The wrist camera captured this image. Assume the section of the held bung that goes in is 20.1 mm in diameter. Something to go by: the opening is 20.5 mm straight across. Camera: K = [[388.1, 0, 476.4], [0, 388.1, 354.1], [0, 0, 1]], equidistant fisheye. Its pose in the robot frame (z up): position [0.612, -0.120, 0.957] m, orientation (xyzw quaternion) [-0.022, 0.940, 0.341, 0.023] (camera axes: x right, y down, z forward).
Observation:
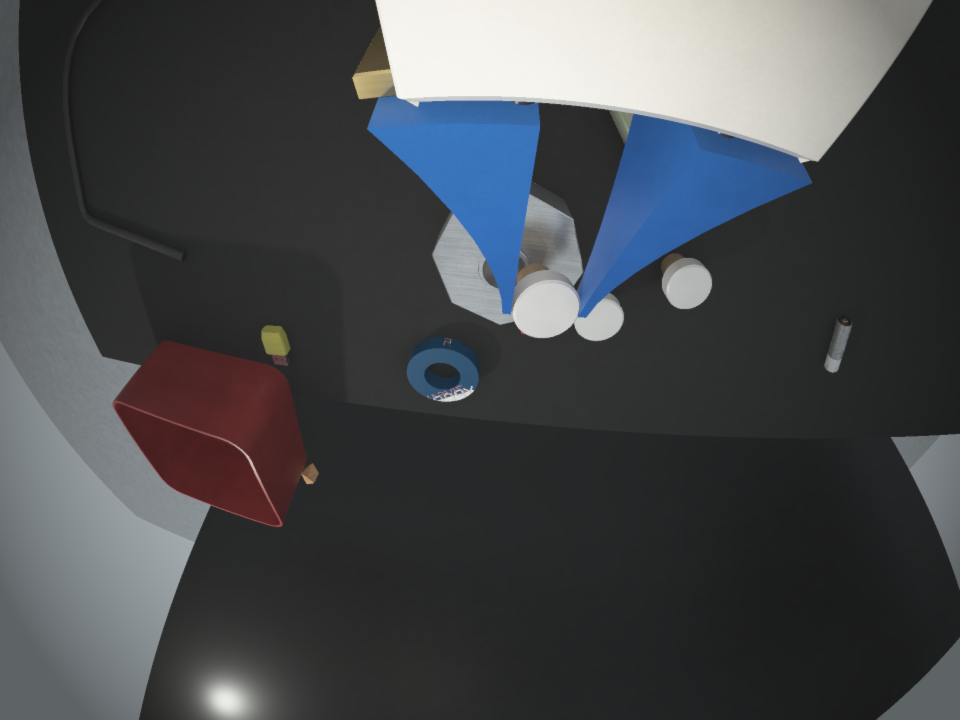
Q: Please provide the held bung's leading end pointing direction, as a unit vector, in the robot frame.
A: [0.14, 0.01, -0.99]
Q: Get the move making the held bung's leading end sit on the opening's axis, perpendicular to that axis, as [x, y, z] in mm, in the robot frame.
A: [13.9, -1.1, 0.0]
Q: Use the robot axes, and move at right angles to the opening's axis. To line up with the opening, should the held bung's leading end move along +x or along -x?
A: +x
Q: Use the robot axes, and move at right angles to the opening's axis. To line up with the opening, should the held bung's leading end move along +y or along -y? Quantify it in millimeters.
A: 1 mm -y
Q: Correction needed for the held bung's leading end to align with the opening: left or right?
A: Left
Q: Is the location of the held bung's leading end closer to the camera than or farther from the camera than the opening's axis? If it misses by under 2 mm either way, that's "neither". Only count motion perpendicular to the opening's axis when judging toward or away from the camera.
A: Farther
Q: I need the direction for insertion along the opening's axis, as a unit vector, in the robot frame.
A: [0.00, 0.00, -1.00]
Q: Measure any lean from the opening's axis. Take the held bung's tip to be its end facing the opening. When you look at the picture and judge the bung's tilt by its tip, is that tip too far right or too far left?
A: The tip is too far left.
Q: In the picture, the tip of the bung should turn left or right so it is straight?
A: right
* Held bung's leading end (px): (534, 279)
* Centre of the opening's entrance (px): (504, 270)
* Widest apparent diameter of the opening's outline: 44 px
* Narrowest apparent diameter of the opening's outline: 39 px
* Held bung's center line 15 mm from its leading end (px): (541, 296)
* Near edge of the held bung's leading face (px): (533, 263)
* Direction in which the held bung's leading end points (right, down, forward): [-0.08, -0.64, 0.77]
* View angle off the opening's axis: 27°
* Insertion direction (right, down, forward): [0.06, -0.64, 0.77]
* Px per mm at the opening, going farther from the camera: 1.9
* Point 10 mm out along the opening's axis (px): (504, 280)
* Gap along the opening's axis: 5 mm
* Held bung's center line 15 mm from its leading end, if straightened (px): (536, 296)
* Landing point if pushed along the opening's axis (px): (533, 274)
